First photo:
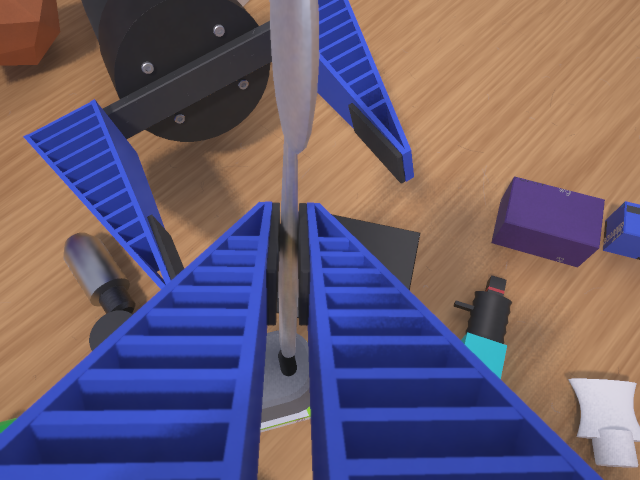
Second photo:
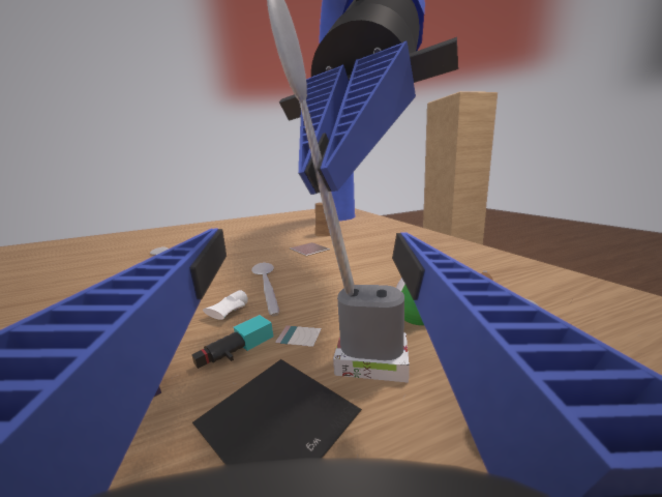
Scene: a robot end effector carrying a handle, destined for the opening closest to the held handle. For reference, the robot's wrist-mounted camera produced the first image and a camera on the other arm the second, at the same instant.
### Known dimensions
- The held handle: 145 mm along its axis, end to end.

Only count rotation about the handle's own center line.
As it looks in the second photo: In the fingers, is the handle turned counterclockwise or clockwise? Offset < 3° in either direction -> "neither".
counterclockwise
